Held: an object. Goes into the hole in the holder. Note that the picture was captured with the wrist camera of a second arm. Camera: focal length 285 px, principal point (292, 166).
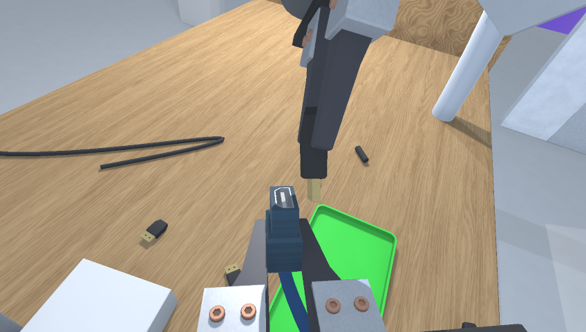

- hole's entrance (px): (283, 197)
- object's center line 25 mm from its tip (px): (314, 123)

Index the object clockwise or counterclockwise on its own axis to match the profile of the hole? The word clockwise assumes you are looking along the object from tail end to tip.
counterclockwise

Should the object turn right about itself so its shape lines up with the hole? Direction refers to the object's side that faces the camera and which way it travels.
yes

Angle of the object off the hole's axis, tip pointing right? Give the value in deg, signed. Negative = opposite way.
4

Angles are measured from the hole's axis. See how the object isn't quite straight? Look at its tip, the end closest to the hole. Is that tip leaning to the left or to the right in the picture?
Right
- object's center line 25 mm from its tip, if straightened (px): (318, 122)
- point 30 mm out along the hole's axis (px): (285, 110)
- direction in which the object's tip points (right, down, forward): [0.03, 0.92, 0.39]
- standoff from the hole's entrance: 0.9 mm
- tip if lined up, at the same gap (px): (283, 194)
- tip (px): (314, 192)

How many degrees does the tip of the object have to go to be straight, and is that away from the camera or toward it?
3°, toward the camera

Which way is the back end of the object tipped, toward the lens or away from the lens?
Toward the lens

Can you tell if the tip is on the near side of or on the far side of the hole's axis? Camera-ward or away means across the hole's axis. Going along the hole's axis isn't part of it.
far side

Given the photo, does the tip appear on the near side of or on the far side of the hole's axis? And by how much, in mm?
far side, 3.1 mm
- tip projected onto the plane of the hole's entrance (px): (314, 194)
